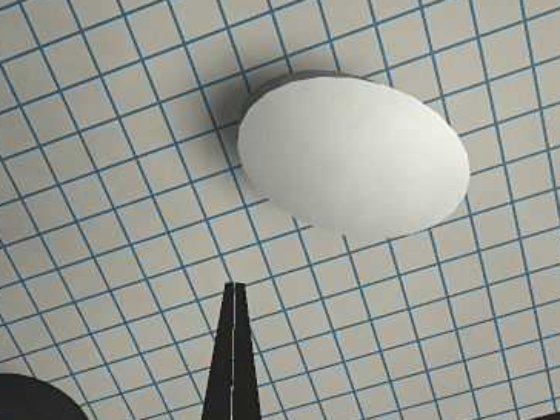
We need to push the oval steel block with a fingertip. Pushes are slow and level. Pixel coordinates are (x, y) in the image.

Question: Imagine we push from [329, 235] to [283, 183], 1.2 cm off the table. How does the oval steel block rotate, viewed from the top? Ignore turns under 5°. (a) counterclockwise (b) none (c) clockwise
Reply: c
